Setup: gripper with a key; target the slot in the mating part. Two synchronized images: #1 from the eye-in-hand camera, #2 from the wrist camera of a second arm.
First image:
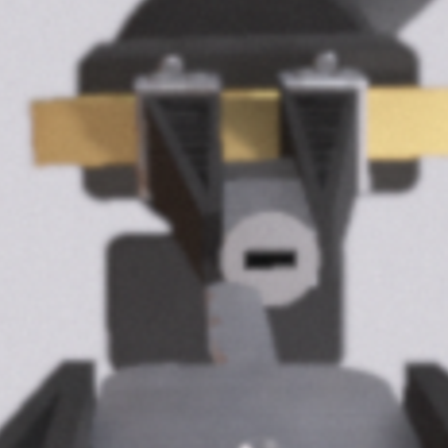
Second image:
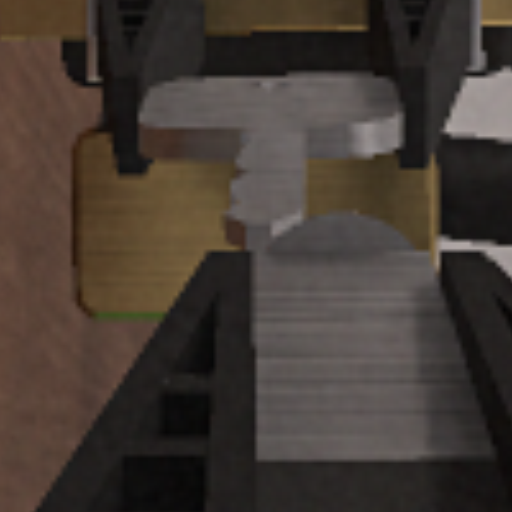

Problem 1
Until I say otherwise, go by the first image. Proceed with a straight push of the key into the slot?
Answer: Not yet. Turn the key 2 deg counterclockwise, as seen from its tail end. Move the key 5.5 mm right. Then slide it straight in.
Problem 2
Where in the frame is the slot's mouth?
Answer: (270, 259)
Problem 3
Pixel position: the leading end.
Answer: (229, 291)
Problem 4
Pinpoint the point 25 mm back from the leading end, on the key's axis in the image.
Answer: (238, 354)
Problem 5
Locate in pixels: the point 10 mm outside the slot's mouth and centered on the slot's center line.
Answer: (273, 279)
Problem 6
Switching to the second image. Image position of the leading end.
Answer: (259, 237)
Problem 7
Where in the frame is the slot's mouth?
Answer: (339, 301)
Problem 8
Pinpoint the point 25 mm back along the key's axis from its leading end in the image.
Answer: (266, 163)
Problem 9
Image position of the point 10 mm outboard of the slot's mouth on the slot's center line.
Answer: (333, 257)
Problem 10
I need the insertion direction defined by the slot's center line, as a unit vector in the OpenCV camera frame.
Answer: [0.00, 0.25, -0.97]
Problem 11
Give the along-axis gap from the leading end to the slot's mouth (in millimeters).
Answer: 15.7
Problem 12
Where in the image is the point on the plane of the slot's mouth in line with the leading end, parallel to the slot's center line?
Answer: (260, 304)
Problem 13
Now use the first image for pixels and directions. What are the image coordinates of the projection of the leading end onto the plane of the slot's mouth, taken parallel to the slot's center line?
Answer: (228, 258)
